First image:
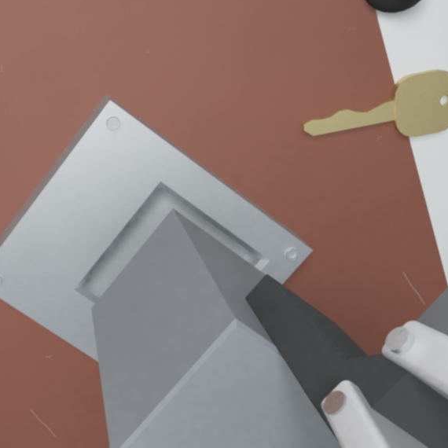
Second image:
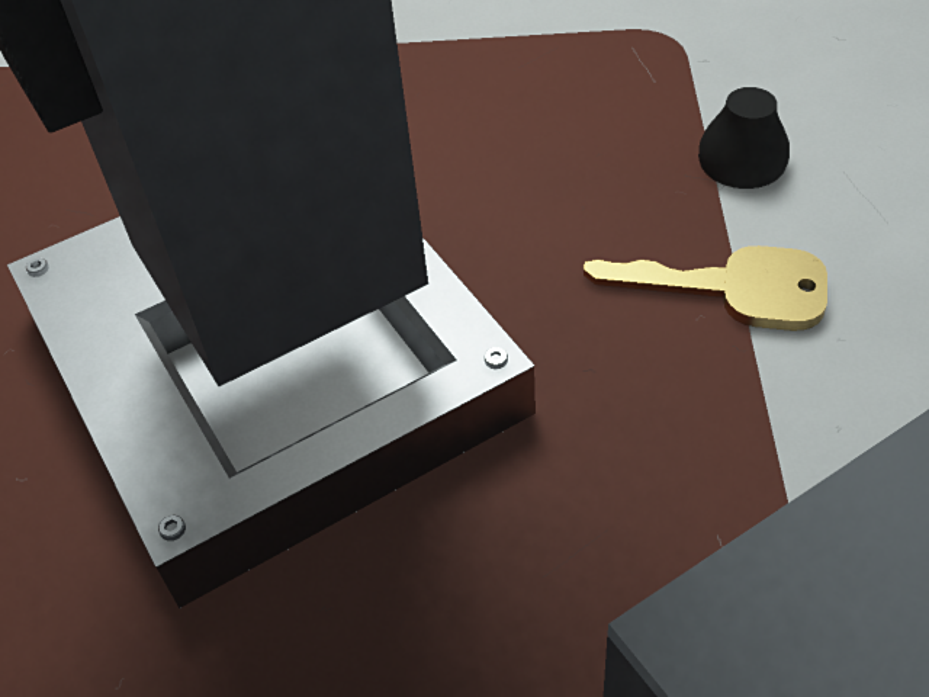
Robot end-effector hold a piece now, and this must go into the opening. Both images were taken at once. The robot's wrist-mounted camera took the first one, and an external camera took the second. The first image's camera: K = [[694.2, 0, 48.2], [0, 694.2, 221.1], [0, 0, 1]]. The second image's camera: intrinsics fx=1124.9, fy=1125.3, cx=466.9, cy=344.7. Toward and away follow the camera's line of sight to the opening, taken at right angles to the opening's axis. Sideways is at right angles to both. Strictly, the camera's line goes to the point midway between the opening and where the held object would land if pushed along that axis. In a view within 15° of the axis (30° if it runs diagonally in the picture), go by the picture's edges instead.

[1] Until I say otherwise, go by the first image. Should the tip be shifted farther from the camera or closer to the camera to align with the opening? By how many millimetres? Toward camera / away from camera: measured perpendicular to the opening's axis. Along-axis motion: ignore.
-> 1.2 mm farther
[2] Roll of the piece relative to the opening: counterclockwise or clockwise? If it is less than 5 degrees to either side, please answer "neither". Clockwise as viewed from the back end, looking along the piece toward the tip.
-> neither
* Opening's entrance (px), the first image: [171, 275]
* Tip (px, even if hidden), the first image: [181, 293]
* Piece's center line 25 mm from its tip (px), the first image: [196, 328]
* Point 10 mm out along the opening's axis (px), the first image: [176, 286]
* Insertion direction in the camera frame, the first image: [0.00, -0.32, 0.95]
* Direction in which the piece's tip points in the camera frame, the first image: [0.00, -0.32, 0.95]
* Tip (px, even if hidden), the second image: [277, 267]
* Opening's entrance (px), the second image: [291, 336]
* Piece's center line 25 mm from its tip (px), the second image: [250, 170]
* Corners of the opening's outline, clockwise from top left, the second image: [146, 315], [338, 227], [444, 358], [234, 466]
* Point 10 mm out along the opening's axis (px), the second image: [282, 304]
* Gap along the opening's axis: 19.3 mm
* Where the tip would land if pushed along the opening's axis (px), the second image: [295, 332]
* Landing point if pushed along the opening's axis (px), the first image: [172, 271]
